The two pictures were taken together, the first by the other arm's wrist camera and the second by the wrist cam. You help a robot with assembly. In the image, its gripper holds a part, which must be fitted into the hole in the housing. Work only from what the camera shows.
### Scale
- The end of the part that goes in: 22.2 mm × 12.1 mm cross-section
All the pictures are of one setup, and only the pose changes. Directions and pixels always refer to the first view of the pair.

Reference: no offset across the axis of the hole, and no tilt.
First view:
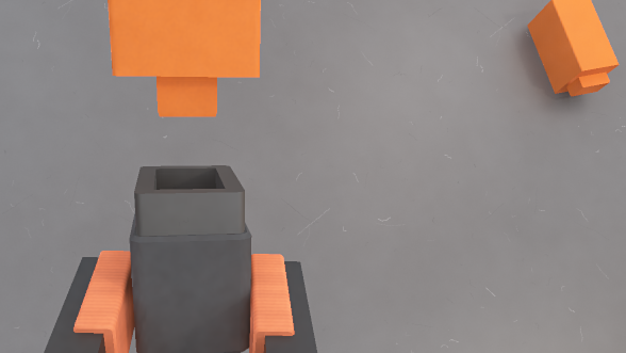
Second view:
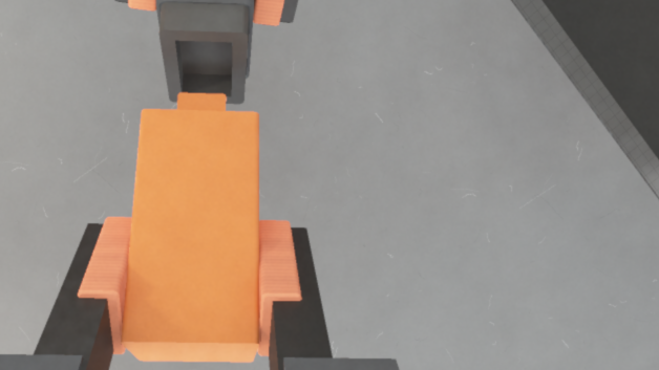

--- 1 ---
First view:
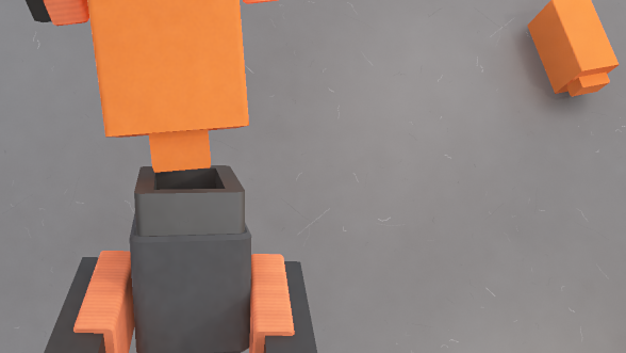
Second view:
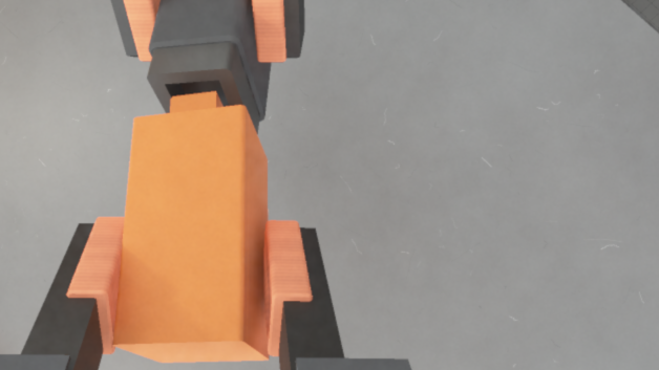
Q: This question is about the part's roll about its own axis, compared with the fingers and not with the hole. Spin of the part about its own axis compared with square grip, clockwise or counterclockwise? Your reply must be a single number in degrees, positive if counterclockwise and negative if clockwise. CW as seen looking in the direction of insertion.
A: +15

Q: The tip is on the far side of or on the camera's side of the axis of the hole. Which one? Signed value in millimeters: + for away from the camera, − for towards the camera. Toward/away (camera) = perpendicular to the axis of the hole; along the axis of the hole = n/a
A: -2.1

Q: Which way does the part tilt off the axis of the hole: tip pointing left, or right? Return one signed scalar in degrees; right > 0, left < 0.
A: +4

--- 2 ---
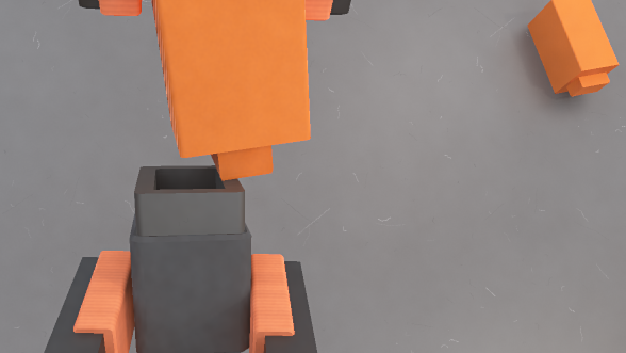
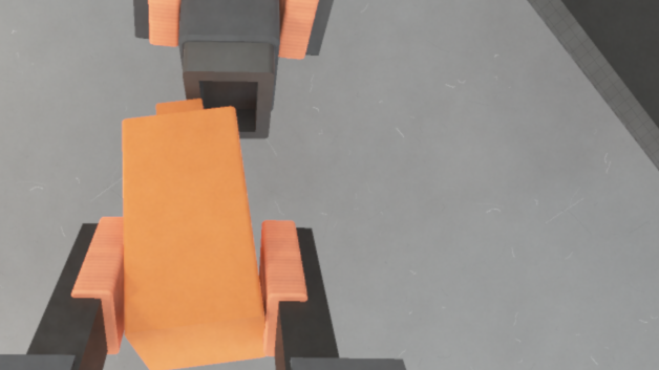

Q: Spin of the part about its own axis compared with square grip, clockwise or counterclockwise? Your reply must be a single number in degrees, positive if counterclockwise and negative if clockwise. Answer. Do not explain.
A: +5

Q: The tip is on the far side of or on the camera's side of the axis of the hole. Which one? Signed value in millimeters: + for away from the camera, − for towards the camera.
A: +6.7

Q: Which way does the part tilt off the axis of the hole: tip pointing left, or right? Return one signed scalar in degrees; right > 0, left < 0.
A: +6

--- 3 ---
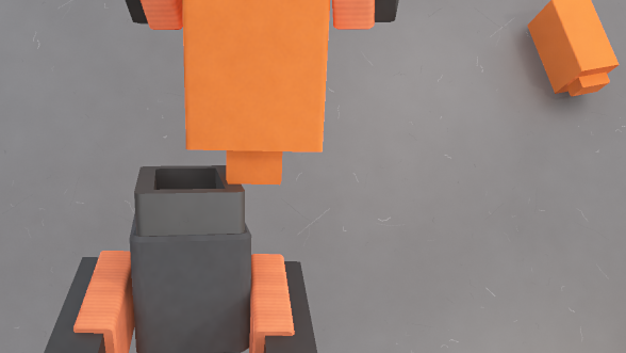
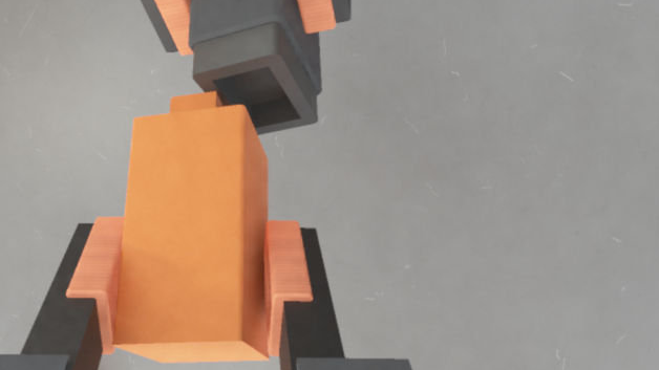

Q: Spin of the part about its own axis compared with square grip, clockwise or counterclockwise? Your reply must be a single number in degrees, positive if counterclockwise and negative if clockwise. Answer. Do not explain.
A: +15

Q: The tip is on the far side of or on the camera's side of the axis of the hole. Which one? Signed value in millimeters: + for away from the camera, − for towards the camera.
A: +2.5

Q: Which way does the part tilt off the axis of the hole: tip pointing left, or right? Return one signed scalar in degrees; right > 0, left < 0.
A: 0
